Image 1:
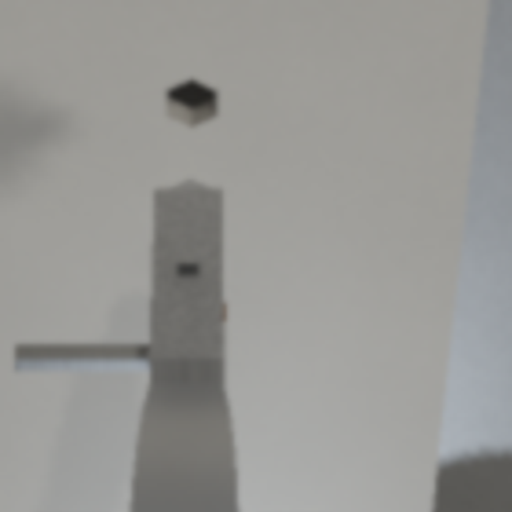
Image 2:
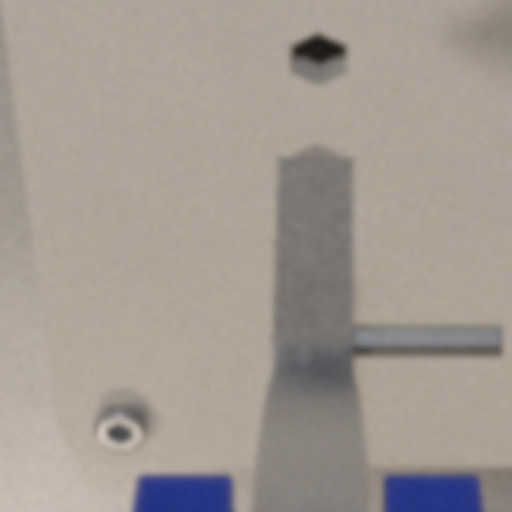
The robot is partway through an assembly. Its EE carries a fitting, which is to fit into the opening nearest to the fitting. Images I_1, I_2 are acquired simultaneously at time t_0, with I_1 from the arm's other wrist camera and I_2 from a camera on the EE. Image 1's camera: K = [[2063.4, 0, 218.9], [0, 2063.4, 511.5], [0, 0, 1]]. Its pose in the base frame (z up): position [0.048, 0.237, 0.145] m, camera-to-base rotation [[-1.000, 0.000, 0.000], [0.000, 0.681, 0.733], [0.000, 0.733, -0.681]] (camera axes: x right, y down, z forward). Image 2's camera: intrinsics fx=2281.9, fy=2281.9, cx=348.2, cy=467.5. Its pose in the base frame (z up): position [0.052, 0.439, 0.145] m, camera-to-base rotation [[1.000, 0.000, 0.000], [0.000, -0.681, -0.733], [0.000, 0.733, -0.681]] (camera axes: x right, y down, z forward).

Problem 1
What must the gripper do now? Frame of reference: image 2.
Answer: It's lined up and straight, so push it straight in.
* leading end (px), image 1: (190, 197)
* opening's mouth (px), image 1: (191, 103)
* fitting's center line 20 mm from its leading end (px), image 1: (187, 377)
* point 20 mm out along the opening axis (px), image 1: (189, 265)
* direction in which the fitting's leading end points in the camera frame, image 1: [0.00, -0.73, 0.68]
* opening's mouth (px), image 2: (318, 59)
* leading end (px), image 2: (317, 163)
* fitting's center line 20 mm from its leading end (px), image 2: (314, 363)
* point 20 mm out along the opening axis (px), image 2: (316, 239)
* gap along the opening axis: 12 mm
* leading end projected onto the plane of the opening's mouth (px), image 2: (318, 59)
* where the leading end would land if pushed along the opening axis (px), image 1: (191, 103)
